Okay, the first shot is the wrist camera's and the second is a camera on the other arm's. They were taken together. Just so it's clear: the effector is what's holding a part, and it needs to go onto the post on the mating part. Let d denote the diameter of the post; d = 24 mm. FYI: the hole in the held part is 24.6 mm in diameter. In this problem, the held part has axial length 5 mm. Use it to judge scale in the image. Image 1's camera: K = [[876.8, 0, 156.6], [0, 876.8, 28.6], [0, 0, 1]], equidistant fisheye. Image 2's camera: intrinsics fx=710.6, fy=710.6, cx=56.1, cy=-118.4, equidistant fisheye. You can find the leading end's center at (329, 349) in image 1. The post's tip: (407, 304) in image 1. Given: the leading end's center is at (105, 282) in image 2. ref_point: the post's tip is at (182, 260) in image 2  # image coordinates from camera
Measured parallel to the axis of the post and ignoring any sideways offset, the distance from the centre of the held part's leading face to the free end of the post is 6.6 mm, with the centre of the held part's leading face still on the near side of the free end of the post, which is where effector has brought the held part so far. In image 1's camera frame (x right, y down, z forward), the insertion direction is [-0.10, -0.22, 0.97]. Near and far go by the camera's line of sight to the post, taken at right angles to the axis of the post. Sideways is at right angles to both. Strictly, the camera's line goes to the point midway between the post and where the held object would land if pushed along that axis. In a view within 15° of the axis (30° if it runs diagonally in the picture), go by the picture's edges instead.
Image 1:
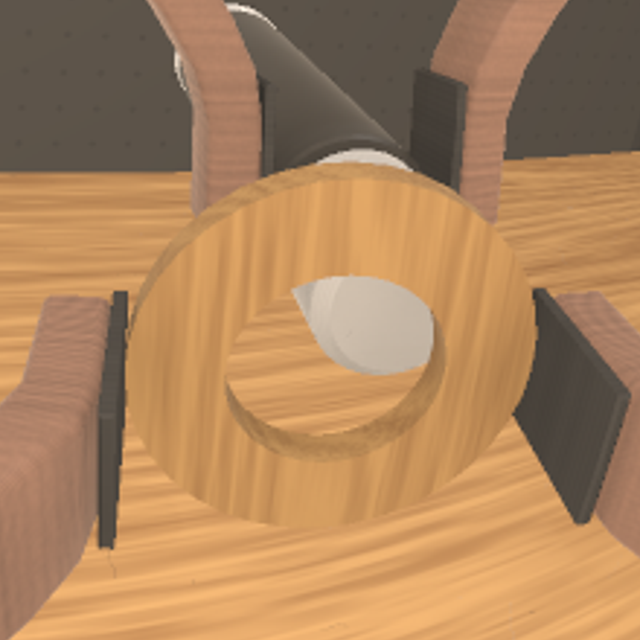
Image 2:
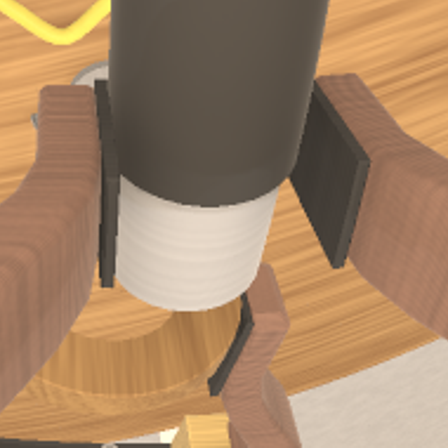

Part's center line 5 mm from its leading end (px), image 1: (337, 372)
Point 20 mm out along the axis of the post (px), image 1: (472, 395)
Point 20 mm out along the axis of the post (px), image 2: (170, 330)
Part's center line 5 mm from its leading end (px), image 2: (101, 301)
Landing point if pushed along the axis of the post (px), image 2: (107, 257)
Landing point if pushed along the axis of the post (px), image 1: (314, 320)
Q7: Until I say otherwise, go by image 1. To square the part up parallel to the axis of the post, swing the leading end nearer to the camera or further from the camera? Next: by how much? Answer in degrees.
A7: Nearer, 5°
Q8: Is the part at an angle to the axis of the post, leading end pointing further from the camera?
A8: Yes
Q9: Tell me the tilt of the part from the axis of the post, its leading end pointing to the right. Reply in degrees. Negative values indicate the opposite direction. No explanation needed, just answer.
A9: 5
